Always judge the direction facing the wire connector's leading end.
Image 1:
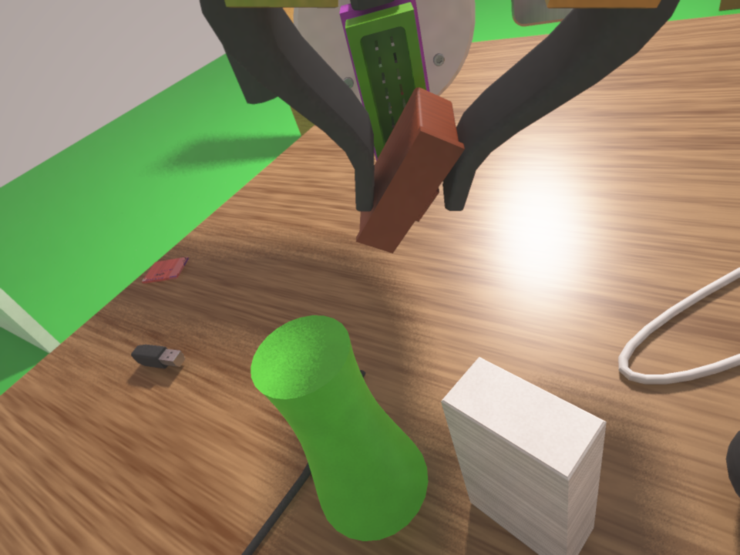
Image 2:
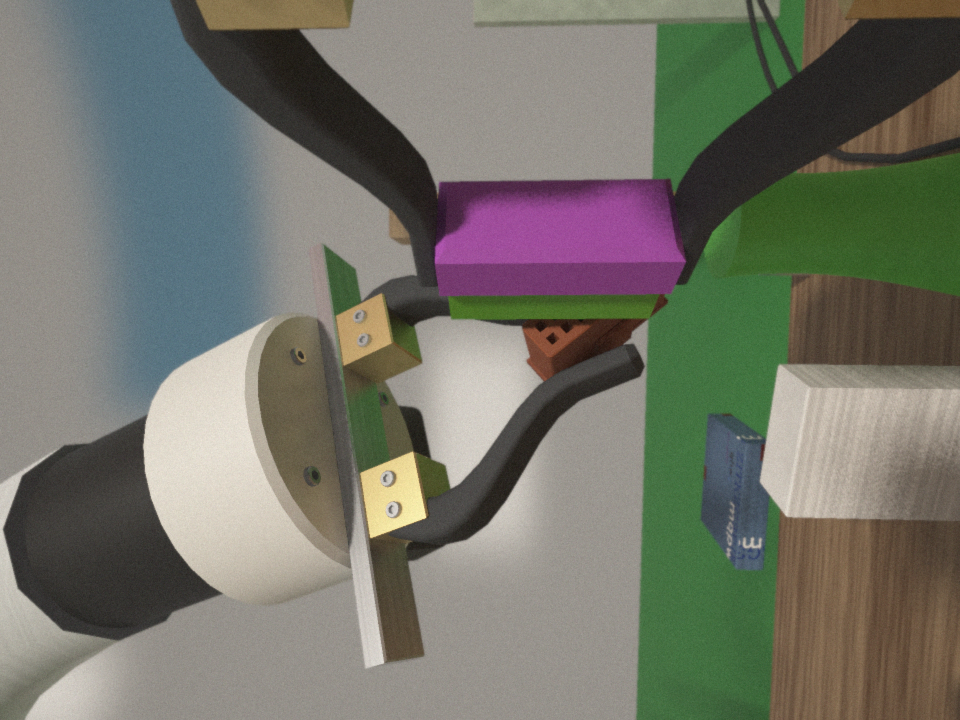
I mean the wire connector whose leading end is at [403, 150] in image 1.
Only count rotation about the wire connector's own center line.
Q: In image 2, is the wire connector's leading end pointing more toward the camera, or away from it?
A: Toward
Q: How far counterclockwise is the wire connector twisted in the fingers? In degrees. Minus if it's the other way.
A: +23
